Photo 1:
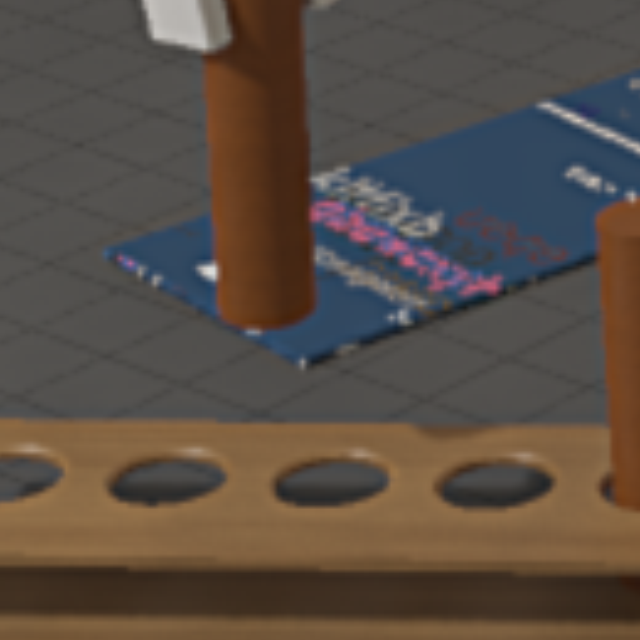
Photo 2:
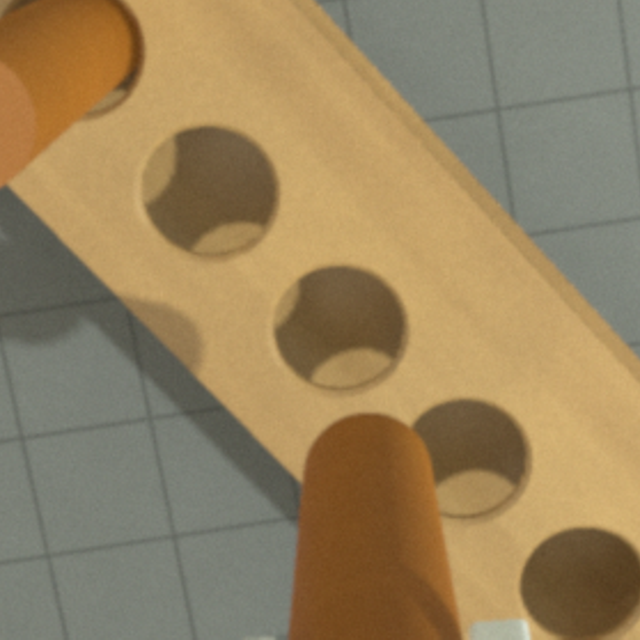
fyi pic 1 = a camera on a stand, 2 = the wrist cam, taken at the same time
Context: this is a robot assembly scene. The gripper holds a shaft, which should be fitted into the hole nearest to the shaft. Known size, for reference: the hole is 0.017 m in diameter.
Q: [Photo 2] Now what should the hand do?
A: Tilt the shaft's tail end 7.4 deg to the far side, pivoting on its tip. Shift the shaft 5.0 mm left and 5.8 mm to the near side. Then slide it straight in.
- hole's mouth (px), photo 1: (332, 478)
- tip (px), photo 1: (267, 305)
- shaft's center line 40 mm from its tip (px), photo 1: (254, 67)
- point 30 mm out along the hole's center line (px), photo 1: (316, 295)
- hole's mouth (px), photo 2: (338, 330)
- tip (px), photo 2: (367, 475)
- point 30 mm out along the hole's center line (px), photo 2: (325, 430)
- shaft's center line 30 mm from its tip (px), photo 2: (372, 590)
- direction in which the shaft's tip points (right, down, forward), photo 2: [-0.07, -0.06, 1.00]
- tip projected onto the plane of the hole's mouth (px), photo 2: (372, 375)
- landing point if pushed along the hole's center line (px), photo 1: (283, 475)
